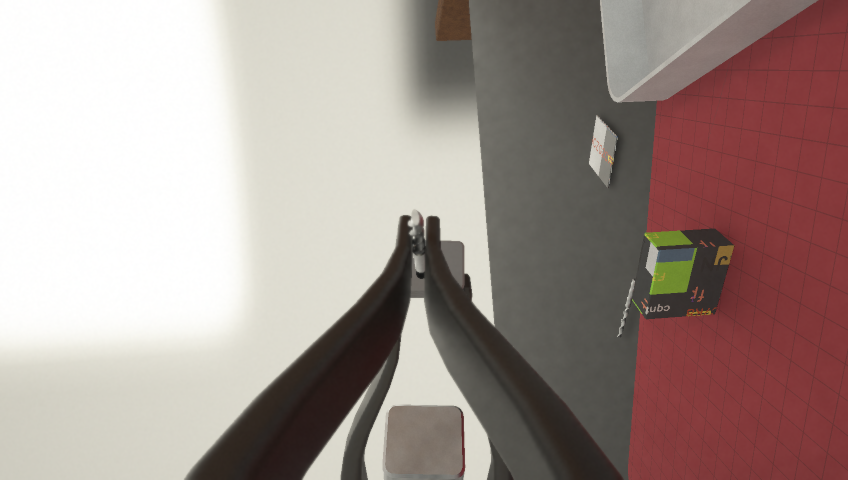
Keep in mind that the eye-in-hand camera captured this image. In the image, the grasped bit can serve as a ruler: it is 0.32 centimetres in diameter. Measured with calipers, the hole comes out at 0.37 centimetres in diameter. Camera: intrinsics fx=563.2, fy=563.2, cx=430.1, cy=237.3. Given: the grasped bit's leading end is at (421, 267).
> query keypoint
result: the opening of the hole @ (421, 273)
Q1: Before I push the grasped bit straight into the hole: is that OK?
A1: Not yet. Shift the grasped bit 2.5 mm toward the top of the picture. Then push it straight in.
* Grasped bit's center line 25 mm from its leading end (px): (418, 247)
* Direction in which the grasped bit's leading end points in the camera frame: [0.00, 0.23, 0.97]
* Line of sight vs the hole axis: 10 deg
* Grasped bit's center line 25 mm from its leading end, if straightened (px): (420, 248)
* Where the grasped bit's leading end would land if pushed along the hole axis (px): (421, 281)
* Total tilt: 1 deg
